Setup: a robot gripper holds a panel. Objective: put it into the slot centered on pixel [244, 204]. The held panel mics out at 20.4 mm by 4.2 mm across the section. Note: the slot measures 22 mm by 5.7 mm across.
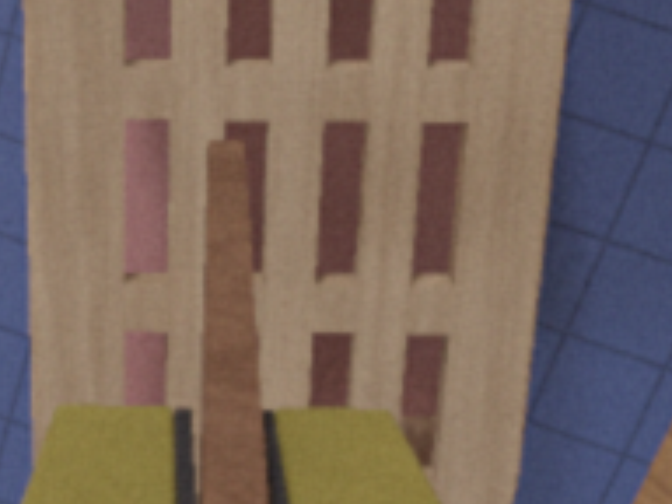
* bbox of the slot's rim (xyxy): [219, 120, 269, 284]
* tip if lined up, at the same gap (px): x=253, y=254
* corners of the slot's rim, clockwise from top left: x=224, y=120, x=269, y=120, x=263, y=284, x=219, y=284

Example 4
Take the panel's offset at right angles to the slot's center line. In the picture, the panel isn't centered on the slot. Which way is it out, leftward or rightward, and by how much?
Leftward, 2.9 mm
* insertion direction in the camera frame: [0.00, -0.39, 0.92]

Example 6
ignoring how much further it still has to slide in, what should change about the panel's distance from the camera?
make it farther

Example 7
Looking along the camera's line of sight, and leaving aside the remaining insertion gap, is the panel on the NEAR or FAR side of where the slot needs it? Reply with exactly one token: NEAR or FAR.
NEAR
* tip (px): x=222, y=225
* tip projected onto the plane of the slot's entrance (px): x=216, y=177
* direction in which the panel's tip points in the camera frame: [0.03, -0.39, 0.92]
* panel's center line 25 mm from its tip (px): x=224, y=303

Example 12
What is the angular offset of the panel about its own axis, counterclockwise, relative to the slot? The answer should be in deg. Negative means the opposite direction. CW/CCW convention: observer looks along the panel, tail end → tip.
0

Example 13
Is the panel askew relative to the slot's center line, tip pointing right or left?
right
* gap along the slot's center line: 19.4 mm
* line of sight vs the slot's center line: 18°
